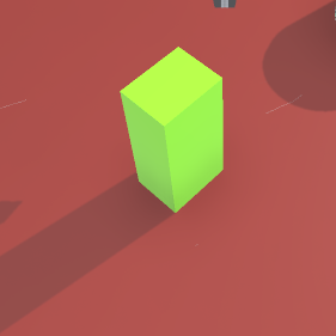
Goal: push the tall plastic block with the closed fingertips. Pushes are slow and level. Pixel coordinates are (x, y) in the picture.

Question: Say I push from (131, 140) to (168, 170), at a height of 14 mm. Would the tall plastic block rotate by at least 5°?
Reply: Yes.
